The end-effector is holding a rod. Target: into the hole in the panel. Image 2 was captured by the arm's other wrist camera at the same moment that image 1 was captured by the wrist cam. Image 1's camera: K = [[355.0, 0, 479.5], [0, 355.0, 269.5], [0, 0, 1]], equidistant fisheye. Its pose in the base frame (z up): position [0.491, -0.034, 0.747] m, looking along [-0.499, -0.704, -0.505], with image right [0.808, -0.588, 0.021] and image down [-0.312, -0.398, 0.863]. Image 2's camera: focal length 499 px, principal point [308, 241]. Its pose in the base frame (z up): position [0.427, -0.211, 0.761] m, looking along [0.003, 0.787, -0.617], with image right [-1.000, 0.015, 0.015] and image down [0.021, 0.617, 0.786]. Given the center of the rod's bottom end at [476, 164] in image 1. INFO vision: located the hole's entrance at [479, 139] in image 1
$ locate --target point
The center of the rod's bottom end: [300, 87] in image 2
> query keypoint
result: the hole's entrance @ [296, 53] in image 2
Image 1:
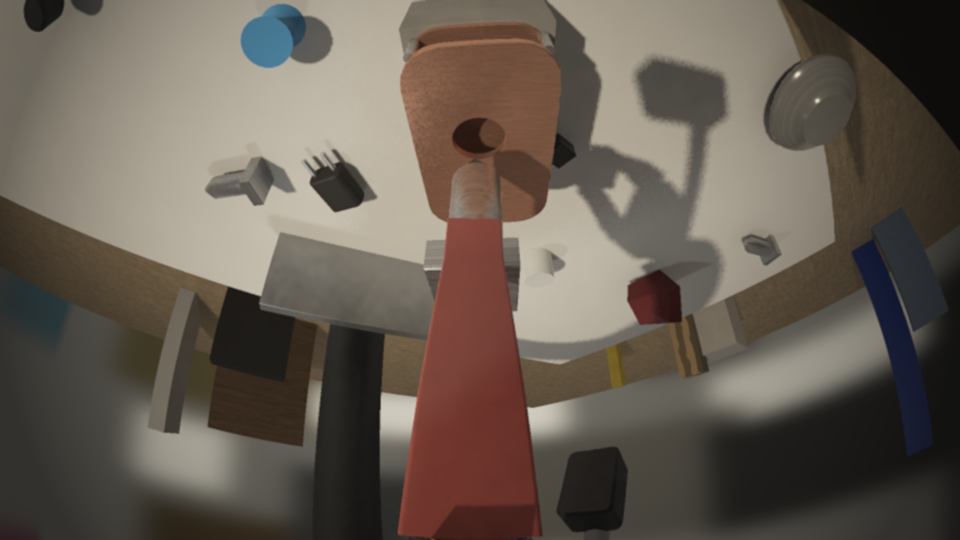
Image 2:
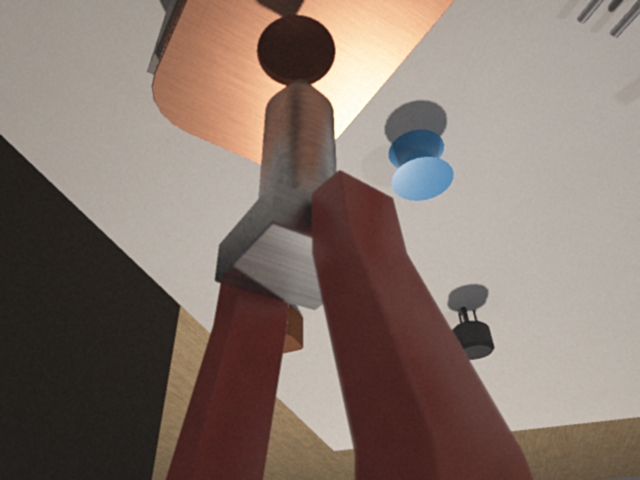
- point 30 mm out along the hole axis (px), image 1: [480, 183]
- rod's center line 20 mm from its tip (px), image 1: [476, 195]
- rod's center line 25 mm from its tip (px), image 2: [299, 147]
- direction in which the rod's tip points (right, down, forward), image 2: [0.00, -0.83, 0.56]
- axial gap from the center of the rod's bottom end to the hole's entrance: 18 mm
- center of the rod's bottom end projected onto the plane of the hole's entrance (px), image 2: [299, 55]
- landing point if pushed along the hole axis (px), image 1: [476, 139]
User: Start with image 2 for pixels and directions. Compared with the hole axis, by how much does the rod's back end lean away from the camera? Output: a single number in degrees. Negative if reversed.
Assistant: 4
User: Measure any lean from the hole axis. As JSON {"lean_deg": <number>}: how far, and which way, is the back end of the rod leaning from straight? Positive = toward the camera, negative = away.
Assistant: {"lean_deg": -4}
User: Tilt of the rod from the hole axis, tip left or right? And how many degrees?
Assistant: 1° right
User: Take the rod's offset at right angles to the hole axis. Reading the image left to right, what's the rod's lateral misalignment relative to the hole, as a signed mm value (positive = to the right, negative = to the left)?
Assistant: +1 mm
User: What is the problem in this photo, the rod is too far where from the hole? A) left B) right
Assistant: B
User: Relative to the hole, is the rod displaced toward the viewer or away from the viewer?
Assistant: Away from the viewer
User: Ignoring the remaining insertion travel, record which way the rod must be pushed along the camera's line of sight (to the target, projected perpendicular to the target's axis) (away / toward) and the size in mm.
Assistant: Toward, 1 mm
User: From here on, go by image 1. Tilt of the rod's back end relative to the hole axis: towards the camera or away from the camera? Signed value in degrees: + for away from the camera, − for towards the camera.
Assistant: -4
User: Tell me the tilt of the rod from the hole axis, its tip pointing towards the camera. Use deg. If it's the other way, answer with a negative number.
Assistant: -4
